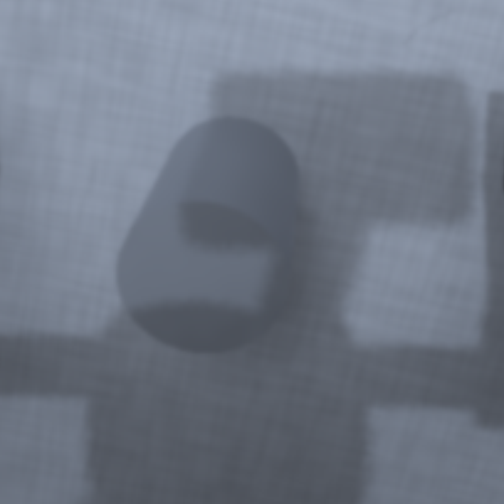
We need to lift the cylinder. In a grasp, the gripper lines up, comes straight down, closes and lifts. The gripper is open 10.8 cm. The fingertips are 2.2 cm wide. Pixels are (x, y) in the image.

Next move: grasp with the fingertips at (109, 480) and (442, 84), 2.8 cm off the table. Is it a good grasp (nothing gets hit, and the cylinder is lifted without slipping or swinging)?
Yes.
